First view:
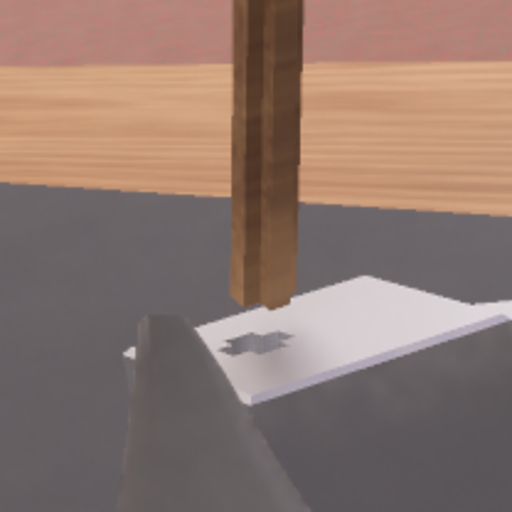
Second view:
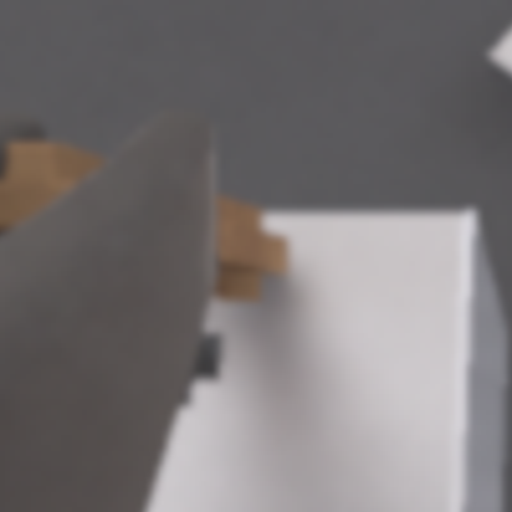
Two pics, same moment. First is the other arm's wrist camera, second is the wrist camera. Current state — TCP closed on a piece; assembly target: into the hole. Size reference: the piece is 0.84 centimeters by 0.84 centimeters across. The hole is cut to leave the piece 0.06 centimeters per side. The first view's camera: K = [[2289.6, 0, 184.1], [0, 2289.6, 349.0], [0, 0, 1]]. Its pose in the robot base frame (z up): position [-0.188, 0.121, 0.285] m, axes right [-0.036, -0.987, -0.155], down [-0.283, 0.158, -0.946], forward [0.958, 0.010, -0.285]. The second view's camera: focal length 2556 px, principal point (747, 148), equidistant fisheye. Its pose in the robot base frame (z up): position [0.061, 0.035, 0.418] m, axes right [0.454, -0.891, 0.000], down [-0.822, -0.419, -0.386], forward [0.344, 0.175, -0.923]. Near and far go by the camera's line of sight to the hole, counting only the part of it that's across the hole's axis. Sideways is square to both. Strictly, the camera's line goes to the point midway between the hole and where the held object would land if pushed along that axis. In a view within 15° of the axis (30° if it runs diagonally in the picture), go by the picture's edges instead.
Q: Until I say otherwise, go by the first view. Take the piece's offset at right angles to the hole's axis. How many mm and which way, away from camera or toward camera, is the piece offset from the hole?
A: 11 mm away from the camera.

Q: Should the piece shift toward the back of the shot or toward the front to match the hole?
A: Toward the front

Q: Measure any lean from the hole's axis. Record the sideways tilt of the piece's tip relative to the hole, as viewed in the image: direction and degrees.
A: Left, 8°

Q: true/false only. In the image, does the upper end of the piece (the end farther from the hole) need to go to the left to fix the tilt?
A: true

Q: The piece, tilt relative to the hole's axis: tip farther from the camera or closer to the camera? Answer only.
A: Farther

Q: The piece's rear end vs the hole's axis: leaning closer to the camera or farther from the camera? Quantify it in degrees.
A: 16° closer
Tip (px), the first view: (263, 296)
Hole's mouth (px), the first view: (255, 343)
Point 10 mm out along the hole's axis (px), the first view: (244, 270)
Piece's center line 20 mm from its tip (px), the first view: (265, 165)
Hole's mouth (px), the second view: (171, 356)
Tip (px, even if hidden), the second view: (245, 255)
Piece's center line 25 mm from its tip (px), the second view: (185, 242)
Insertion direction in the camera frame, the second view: [0.00, 0.39, 0.92]
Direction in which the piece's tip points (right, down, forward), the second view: [0.00, 0.09, 1.00]
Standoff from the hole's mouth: 3 mm
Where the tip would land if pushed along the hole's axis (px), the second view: (251, 267)
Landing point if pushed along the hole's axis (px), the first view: (266, 318)
